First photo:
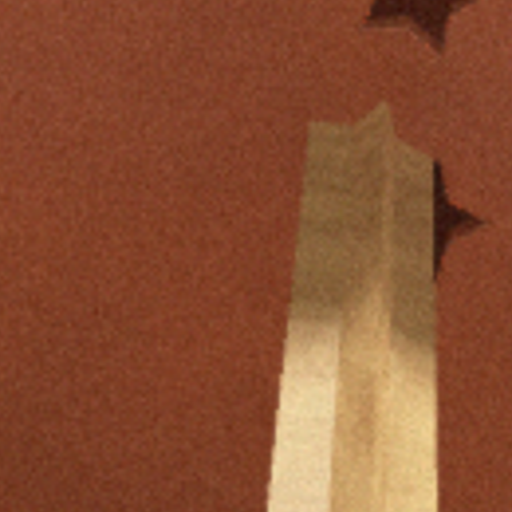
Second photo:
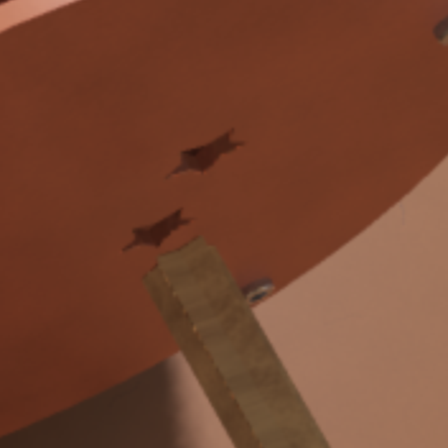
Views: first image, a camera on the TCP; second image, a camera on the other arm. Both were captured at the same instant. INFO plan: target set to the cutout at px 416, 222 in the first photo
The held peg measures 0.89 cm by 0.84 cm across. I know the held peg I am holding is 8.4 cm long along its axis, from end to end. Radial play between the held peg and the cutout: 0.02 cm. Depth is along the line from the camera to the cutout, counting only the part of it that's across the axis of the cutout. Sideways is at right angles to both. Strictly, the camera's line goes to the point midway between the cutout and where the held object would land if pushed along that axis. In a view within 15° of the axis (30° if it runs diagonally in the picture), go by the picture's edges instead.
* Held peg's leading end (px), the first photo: (365, 156)
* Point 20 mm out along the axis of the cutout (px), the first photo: (404, 354)
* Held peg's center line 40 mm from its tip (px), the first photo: (349, 456)
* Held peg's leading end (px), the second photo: (176, 255)
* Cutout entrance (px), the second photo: (157, 231)
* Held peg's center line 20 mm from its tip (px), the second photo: (264, 410)
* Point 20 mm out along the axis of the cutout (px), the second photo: (235, 381)
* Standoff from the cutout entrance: 6 mm
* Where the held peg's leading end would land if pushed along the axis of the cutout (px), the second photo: (151, 207)
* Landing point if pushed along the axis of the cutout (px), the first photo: (370, 120)
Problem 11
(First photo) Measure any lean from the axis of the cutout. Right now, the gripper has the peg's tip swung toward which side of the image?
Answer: Left
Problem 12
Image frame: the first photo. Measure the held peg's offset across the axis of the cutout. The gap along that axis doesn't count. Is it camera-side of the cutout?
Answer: Yes.
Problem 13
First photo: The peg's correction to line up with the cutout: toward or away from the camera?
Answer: Away
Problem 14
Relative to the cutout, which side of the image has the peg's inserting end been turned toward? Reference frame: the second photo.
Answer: Left
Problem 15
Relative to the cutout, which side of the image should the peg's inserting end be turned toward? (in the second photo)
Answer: Right
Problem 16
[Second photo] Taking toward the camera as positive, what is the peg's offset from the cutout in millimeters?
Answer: 8 mm
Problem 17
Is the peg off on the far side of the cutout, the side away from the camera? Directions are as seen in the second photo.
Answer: No
